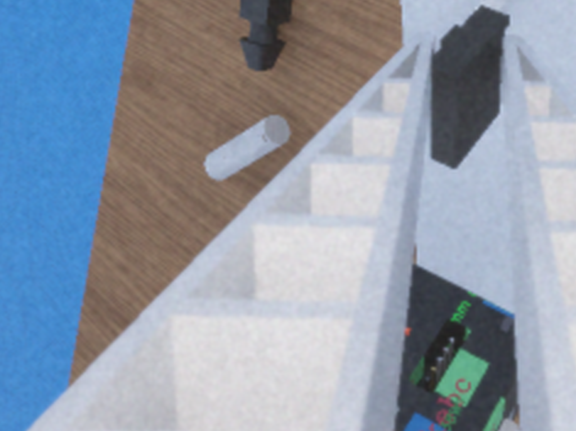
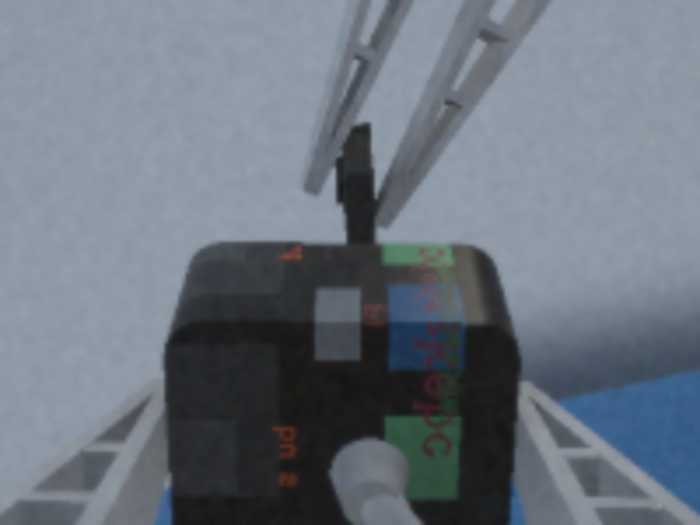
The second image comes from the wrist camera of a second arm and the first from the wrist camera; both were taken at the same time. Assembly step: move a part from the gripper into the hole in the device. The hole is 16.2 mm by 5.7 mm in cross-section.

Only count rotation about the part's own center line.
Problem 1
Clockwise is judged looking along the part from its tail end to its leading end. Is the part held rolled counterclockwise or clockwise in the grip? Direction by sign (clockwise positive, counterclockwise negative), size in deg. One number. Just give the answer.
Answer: 29

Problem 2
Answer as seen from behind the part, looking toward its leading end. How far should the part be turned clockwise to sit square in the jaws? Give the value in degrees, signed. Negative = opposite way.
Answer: -29

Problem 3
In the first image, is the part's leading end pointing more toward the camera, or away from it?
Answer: away
